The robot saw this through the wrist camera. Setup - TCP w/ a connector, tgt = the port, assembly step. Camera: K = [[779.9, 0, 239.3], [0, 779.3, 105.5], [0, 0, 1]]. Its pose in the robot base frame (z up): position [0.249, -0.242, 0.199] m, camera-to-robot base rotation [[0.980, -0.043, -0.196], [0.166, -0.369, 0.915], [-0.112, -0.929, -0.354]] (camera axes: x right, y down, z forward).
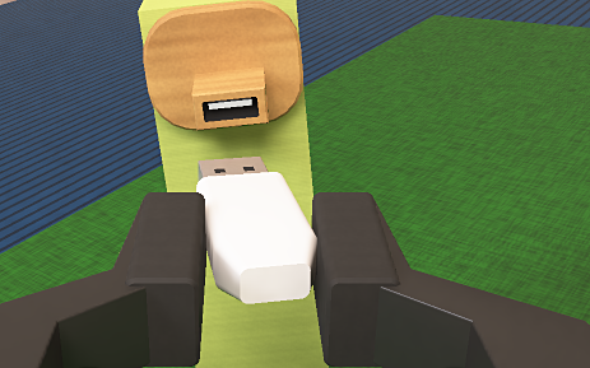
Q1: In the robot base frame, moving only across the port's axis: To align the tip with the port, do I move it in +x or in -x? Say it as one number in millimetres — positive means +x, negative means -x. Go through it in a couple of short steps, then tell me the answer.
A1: Move right ≈ -0.3 mm, along [0.98, 0.16, -0.15]
Move away from the camera ≈ -1.2 mm, along [-0.15, -0.02, -0.99]
x: -0.3 × 0.98 + -1.2 × -0.15 = -0.1 mm
Answer: -0.1
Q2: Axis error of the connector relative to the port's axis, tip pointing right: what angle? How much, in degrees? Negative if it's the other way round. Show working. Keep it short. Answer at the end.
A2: Tip at [229, 168]
30 mm back along its center line: [260, 245]
If it were straight, that would be at [226, 253]
The difference has a component of 33.7 px right
At about 6.56 px/mm, that's 33.7 / 6.56 = 5.1 mm
Its back end leans asin(5.1 / 30) = 10° that way, so its tip points left
Answer: -10
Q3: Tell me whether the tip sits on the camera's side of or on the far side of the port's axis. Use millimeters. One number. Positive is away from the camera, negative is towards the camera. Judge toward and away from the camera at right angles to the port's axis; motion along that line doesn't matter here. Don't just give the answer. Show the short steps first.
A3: Tip at [229, 168], port at [230, 109]
Gap along the axis ≈ 28.1 mm
Pushed straight in, it lands at [231, 114]
Its miss has a component of 4.8 px away from the camera
Scale that way ≈ 4.2 px/mm
Offset = 4.8 / 4.2 = 1.1 mm
Answer: 1.1
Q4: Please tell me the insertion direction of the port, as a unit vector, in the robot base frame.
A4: [-0.16, 0.99, 0.00]
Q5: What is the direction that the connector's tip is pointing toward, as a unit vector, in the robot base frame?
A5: [-0.33, 0.94, -0.02]
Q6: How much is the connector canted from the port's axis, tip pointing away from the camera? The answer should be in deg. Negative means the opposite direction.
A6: 3
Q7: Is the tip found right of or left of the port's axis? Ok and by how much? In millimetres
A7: right, 0.3 mm
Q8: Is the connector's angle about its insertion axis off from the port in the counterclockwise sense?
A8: No.
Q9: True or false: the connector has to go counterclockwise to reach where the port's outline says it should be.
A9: True.
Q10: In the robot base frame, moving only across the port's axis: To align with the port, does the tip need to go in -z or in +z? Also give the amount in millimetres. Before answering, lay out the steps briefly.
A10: Move right ≈ -0.3 mm, along [0.98, 0.16, -0.15]
Move away from the camera ≈ -1.2 mm, along [-0.15, -0.02, -0.99]
z: -0.3 × -0.15 + -1.2 × -0.99 = 1.2 mm
Answer: +z, 1.2 mm
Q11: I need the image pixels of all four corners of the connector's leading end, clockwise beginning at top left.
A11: [197, 160], [260, 155], [260, 177], [198, 182]
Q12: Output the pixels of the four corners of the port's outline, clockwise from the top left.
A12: [201, 102], [257, 96], [259, 116], [204, 122]
